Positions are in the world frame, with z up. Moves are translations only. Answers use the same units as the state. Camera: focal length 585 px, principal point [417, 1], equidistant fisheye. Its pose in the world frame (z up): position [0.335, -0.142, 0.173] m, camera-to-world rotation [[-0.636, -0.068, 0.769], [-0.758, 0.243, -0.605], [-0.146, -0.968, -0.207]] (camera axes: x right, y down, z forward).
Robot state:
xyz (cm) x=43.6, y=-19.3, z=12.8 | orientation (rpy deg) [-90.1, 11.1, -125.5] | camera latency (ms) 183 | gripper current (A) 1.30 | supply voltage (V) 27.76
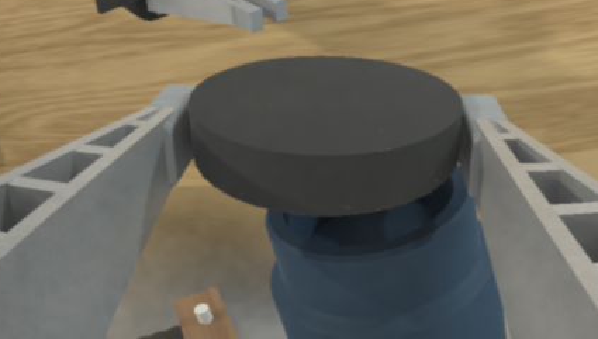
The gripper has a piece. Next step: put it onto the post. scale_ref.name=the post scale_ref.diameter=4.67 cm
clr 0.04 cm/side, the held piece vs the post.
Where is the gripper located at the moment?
x=43.6, y=-19.3, z=12.8

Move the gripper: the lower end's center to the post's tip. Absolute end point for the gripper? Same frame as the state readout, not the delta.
x=43.9, y=-20.2, z=11.1

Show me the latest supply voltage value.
27.76 V
